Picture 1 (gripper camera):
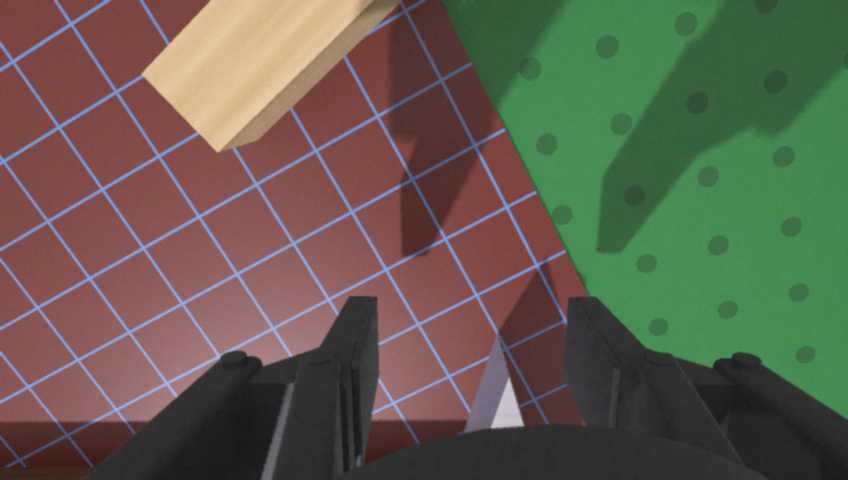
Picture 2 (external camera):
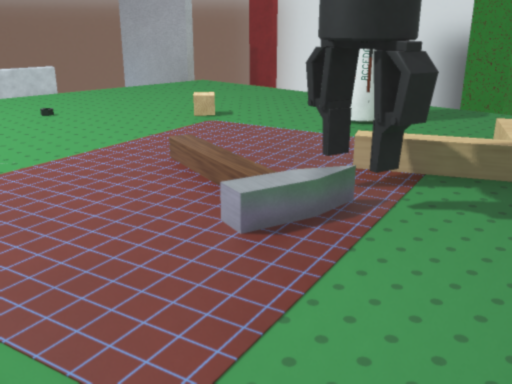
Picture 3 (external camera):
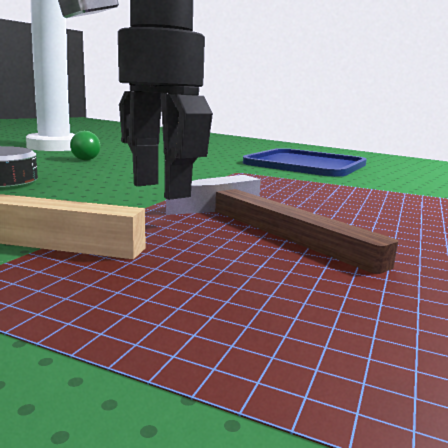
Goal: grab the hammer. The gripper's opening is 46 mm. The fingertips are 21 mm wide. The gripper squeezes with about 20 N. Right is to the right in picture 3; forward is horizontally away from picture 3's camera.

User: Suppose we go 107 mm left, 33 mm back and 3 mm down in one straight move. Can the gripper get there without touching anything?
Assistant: No.
